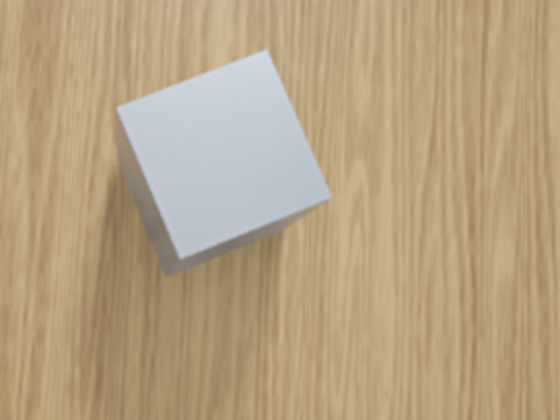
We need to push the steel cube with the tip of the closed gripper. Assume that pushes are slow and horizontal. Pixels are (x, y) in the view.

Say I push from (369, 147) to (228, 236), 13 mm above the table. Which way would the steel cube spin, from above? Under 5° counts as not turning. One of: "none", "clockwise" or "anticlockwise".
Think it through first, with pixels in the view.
In the view, it goes mostly left.
The center of mass is at (211, 175). Projected to the push's height, it's at (204, 187).
The push's line passes below the center of mass.
Pushing left, below the center of mass, turns it clockwise.
Answer: clockwise
